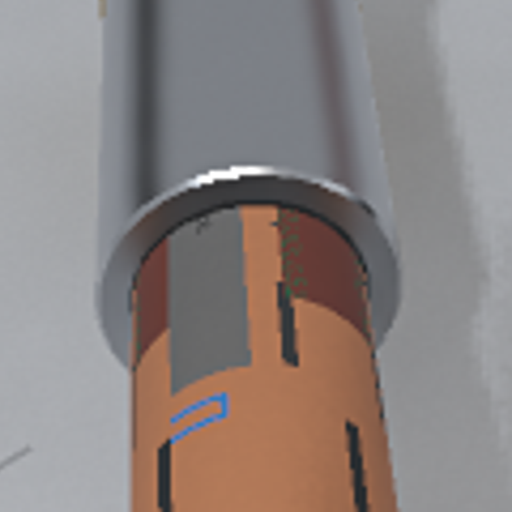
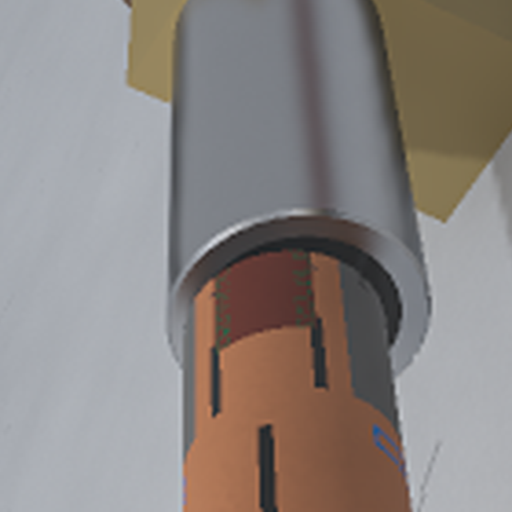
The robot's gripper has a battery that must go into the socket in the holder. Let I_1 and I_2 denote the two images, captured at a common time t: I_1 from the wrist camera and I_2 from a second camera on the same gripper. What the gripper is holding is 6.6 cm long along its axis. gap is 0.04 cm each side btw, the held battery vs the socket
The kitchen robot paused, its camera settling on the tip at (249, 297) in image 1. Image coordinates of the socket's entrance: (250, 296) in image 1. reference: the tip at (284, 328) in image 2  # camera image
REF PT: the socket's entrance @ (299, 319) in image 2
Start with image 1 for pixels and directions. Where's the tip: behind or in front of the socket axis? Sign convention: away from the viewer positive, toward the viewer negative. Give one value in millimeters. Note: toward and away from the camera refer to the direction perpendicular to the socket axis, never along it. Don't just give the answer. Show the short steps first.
Image 1: tip at (249, 297), socket at (250, 296)
Image 2: tip at (284, 328), socket at (299, 319)
Let g be the gap along the axis, d the offset away from image 1's camera, and s the offset to the right in image 1
s ≈ -0.1 mm
In image 1 it looks 0.0 mm out along the axis: 0.69 g + 0.73 d = 0.0
In image 2 it looks -1.4 mm across the axis (right is positive): 0.83 d + 0.56 s = -1.4
Solving: g = 1.7 mm, d = -1.6 mm
Answer: -1.6
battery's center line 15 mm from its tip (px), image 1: (259, 453)
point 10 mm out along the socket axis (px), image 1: (257, 395)
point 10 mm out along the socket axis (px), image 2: (306, 404)
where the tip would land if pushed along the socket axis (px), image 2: (283, 314)
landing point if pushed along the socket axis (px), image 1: (248, 280)

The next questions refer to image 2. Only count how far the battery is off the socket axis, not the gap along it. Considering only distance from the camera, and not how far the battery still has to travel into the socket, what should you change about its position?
Move it farther from the camera

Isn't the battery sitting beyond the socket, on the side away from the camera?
No
